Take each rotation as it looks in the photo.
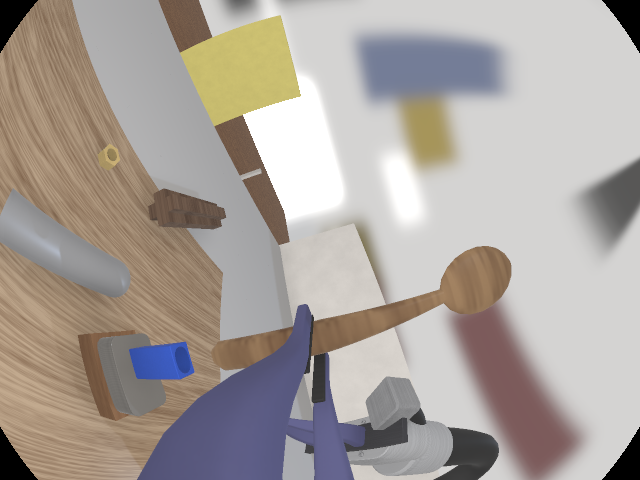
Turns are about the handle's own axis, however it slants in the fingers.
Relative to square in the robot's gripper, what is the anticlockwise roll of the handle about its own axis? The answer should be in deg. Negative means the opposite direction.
-26
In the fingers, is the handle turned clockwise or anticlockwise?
clockwise
